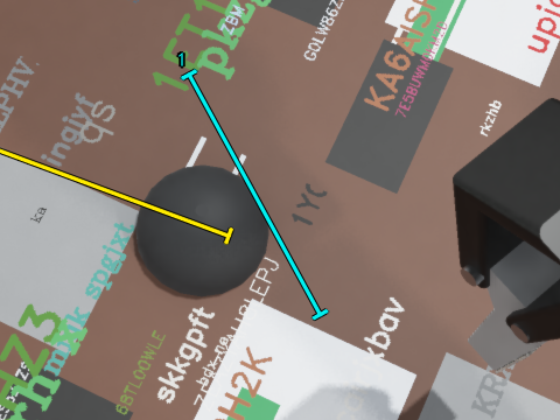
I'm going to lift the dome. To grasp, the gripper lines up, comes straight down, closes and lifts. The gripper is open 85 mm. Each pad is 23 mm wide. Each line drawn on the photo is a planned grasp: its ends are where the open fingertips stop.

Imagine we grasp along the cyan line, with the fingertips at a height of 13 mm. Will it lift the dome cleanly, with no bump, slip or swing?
No.
